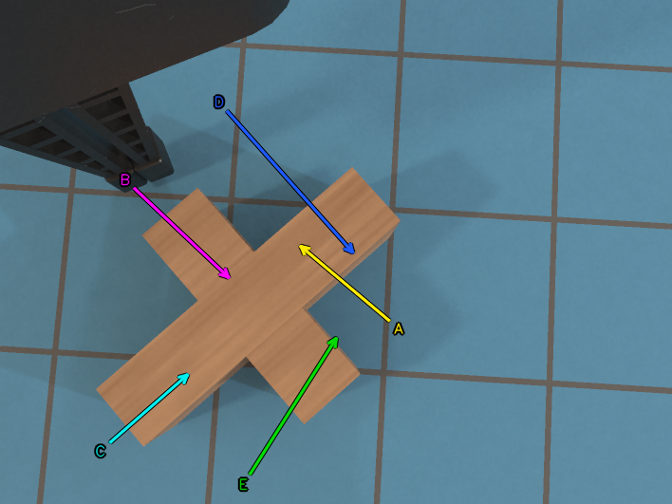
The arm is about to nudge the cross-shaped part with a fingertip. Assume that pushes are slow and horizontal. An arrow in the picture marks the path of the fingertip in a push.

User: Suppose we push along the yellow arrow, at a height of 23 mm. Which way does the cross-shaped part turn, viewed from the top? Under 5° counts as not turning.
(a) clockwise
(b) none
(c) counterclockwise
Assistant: c
